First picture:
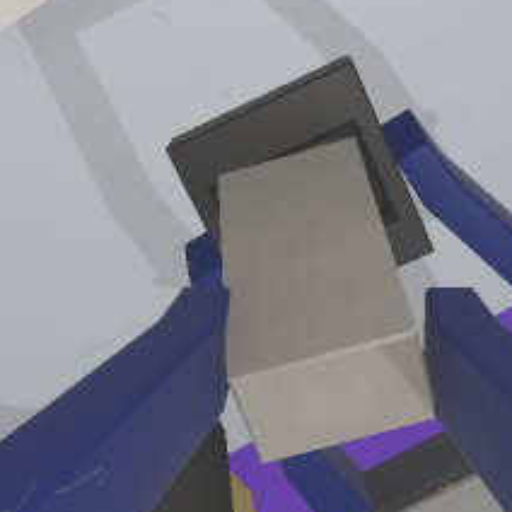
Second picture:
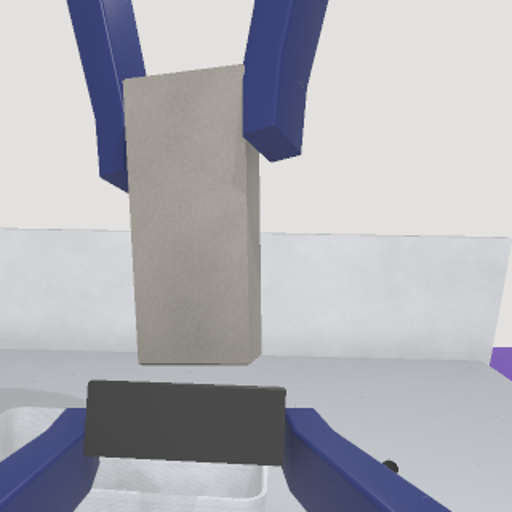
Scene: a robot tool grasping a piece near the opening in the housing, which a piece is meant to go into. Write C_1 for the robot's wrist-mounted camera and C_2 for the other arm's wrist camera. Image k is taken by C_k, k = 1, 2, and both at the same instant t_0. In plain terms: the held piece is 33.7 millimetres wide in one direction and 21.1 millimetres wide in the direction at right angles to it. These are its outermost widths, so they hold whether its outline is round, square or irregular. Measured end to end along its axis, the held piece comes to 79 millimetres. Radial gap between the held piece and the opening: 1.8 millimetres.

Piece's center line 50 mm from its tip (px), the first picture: [319, 309]

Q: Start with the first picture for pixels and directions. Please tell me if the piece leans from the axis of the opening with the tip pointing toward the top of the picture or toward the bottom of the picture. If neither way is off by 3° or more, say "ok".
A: Up

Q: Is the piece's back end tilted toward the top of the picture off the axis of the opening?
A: No
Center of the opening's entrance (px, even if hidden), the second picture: [196, 392]

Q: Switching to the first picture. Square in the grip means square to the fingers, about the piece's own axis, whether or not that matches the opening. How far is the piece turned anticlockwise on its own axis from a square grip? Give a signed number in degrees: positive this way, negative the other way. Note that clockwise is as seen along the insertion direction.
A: 14.4
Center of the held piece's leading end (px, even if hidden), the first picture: [297, 192]
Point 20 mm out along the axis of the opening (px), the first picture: [306, 222]
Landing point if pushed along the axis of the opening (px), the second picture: [200, 394]

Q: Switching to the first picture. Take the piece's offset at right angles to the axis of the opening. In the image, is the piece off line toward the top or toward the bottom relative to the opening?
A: Toward the top

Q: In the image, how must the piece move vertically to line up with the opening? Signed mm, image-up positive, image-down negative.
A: -5.1 mm

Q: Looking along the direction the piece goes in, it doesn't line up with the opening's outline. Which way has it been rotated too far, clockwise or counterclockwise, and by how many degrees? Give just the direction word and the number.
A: clockwise 8.9

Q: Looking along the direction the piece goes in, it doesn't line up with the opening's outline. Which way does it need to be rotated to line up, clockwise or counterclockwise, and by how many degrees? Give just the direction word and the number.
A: counterclockwise 8.9
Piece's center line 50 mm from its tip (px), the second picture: [196, 189]
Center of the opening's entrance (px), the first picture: [304, 203]

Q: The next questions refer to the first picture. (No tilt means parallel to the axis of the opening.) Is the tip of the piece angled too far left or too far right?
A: Too far left
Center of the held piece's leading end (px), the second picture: [201, 360]
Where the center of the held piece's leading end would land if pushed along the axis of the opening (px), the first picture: [296, 184]
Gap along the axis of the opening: 10.4 mm
